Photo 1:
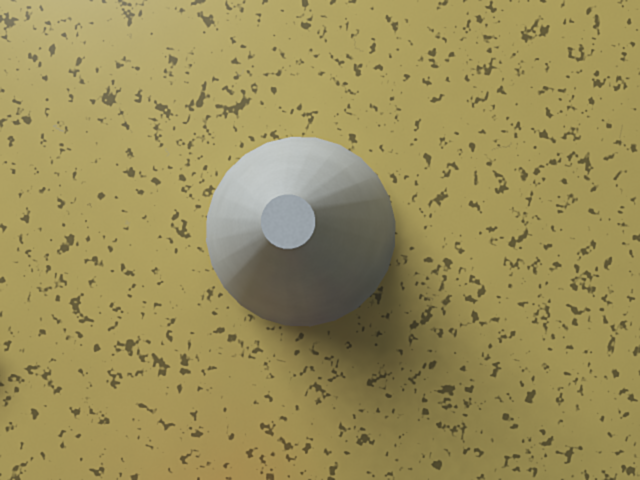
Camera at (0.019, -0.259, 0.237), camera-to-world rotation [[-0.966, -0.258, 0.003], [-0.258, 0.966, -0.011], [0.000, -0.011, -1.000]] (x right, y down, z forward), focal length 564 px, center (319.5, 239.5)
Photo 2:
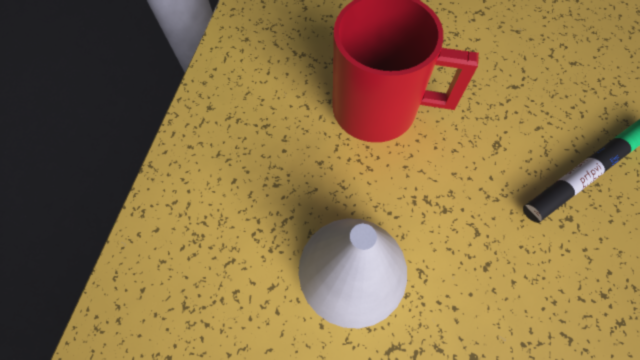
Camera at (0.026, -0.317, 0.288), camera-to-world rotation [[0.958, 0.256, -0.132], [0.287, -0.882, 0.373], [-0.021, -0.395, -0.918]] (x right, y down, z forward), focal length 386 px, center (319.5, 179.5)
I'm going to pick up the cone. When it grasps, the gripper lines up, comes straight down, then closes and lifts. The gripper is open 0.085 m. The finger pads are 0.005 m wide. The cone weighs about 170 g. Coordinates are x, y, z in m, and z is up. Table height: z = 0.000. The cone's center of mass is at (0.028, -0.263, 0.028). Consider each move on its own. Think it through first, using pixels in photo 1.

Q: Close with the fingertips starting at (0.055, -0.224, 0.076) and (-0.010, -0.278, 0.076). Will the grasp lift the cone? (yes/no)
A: Open fingertips: (166, 332) and (436, 208)
Their height above the table: 0.076 m
Way in: clear.
The fingers overlap it by 0.009 m from their tips.
They meet a corner or a slope.
That's too steep for friction to hold.
Answer: no

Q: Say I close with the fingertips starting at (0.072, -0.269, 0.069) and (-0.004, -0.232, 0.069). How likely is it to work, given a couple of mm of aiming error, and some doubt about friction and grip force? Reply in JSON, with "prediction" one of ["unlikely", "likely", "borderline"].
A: Open fingertips: (156, 168) and (372, 354)
Their height above the table: 0.069 m
Way in: clear.
The fingers overlap it by 0.014 m from their tips.
They meet a corner or a slope.
That's too steep for friction to hold.
Answer: {"prediction": "unlikely"}

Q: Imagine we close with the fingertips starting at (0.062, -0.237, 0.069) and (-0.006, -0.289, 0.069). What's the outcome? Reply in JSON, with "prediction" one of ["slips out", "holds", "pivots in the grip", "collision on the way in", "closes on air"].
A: Open fingertips: (162, 282) and (424, 172)
Their height above the table: 0.069 m
Way in: clear.
The fingers overlap it by 0.027 m from their tips.
Width at the pads: 0.031 m
Once gripped, the pads press on it about 20° from head-on.
Weight: about 170 g
Center of mass: (298, 229), 0.001 m horizontally from the middle of where it's gripped
The pads can hold that.
Answer: {"prediction": "holds"}
